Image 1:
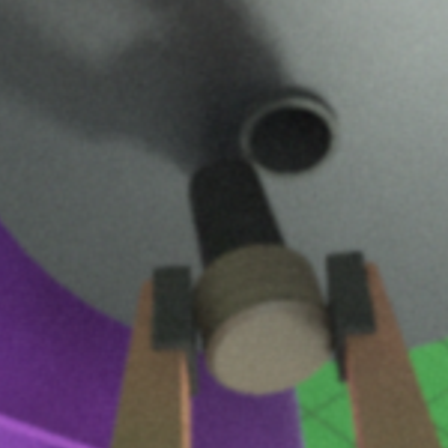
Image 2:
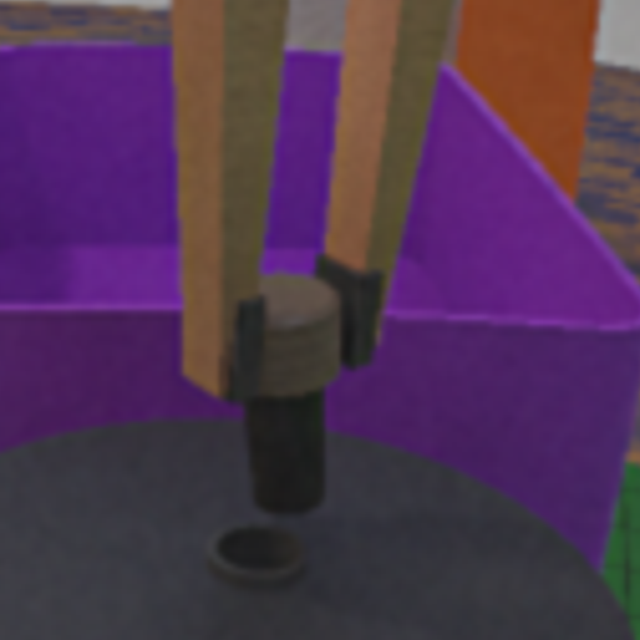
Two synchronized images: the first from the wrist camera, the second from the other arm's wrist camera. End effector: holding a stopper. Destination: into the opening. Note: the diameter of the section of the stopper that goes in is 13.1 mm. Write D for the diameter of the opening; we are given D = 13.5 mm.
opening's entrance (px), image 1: (290, 141)
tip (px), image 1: (224, 187)
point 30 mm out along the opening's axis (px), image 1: (313, 266)
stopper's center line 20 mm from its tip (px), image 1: (249, 273)
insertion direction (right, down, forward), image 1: [-0.06, -0.59, 0.81]
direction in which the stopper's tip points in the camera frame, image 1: [-0.18, -0.61, 0.77]
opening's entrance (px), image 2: (257, 549)
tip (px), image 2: (288, 496)
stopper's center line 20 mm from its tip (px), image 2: (283, 388)
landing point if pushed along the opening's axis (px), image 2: (287, 514)
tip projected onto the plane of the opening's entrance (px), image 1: (222, 174)
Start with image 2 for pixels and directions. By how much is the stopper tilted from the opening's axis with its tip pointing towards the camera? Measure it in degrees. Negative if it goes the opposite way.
-3
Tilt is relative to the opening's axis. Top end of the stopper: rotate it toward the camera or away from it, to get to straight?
Away
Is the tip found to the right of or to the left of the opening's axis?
right
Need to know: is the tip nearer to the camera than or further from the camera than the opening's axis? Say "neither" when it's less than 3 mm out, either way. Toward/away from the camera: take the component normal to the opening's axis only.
further
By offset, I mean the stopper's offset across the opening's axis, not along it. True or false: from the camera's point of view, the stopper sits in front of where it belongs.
False
